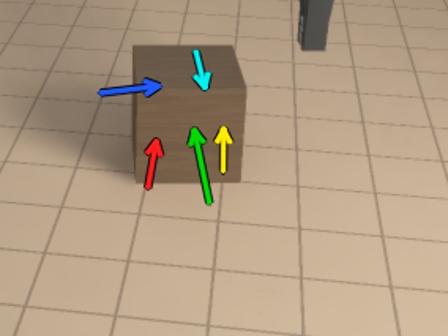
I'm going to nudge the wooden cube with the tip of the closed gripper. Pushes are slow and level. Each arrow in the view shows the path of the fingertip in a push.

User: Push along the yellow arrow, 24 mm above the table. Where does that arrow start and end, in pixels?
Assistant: From (223, 171) to (223, 129)

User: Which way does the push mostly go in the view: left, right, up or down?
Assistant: up

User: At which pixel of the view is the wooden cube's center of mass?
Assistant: (185, 112)

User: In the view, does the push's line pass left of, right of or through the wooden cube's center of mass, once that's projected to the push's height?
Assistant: Right of it

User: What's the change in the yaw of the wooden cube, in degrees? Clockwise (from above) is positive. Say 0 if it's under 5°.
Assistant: -34
